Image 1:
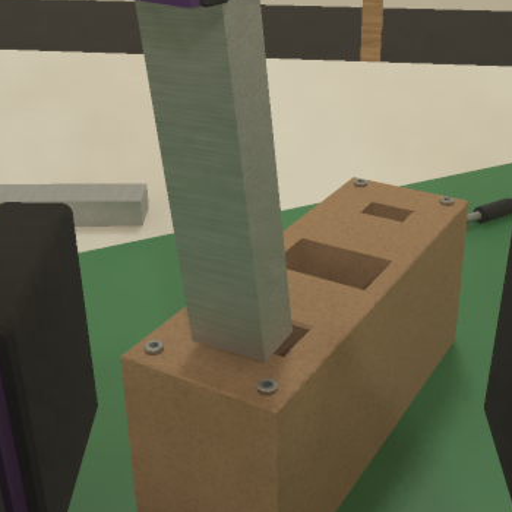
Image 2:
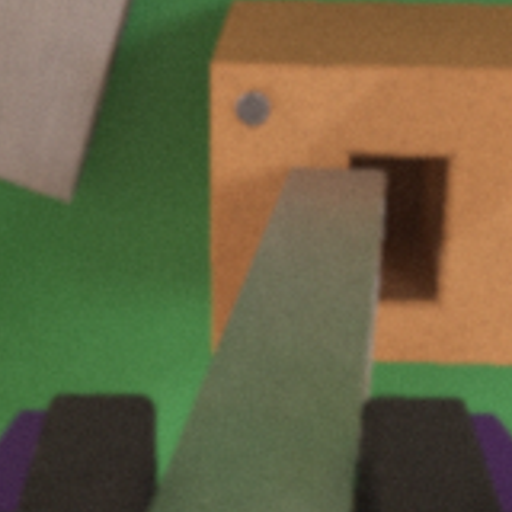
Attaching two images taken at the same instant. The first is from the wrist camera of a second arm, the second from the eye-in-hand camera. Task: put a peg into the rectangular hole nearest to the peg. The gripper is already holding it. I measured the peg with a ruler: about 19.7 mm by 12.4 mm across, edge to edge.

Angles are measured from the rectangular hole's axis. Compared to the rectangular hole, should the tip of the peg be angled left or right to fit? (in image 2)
Left.
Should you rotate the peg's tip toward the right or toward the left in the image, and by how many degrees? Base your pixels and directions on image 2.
Toward the left, 4.4°
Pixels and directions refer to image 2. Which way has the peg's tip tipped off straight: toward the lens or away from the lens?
Away from the lens, by 3.4°.
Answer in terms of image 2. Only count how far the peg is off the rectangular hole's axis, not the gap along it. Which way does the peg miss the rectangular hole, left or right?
left
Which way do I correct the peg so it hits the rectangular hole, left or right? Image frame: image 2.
right
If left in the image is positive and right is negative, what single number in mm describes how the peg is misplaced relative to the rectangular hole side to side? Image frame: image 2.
+8 mm
